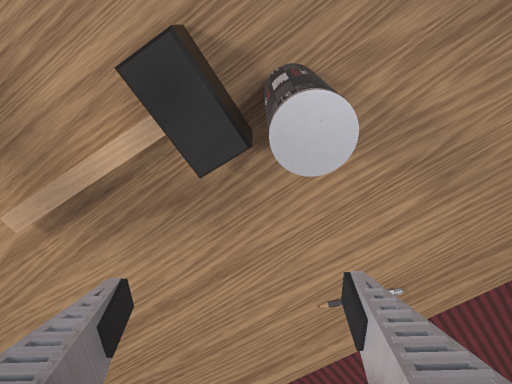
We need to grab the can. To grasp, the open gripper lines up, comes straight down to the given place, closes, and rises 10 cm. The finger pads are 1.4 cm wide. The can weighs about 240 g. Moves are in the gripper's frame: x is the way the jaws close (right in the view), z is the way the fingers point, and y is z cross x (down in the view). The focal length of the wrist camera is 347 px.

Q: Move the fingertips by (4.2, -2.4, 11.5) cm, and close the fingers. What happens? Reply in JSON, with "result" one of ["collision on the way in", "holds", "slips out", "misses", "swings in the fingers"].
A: {"result": "holds"}
